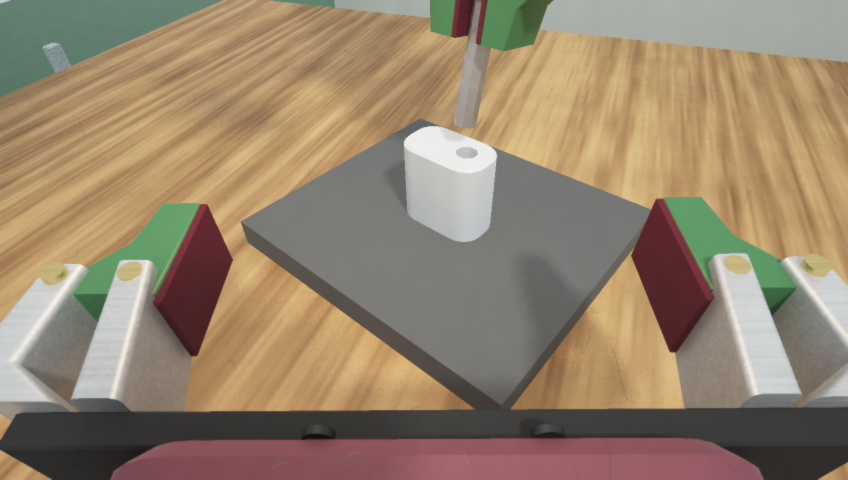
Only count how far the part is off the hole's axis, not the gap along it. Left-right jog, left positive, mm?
-1.3 mm
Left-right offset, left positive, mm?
1.3 mm
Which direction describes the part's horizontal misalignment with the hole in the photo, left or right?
Left
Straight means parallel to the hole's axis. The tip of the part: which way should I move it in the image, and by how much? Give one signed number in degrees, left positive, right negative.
-7°
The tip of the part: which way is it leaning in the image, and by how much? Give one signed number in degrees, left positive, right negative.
7°
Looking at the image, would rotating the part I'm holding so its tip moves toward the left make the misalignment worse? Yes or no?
Yes
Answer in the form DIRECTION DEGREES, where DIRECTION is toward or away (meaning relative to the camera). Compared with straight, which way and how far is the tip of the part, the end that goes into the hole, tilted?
toward 9
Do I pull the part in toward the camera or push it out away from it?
Pull it in toward the camera, 4.0 mm.
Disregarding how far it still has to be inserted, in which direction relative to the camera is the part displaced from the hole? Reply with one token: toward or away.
away
